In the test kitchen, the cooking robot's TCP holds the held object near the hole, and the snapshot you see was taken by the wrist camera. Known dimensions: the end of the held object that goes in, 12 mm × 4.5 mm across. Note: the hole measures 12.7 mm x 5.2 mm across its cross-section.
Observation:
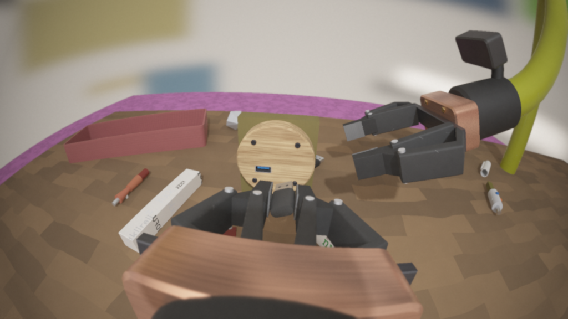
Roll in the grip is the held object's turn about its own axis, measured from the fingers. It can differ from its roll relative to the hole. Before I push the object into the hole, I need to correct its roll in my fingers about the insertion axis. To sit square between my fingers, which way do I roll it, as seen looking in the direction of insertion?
Clockwise

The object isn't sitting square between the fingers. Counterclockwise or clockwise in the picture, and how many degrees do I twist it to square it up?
Clockwise, 21°

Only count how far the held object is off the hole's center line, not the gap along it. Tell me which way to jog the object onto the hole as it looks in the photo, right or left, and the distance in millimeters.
Left, 18.8 millimeters

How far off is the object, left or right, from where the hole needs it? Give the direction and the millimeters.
18.8 mm right

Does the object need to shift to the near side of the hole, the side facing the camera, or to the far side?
far

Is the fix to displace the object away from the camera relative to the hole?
Yes

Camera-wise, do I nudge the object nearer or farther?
farther

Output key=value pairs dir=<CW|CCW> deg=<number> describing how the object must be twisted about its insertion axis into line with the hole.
dir=CW deg=18

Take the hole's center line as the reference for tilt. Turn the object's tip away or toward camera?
toward
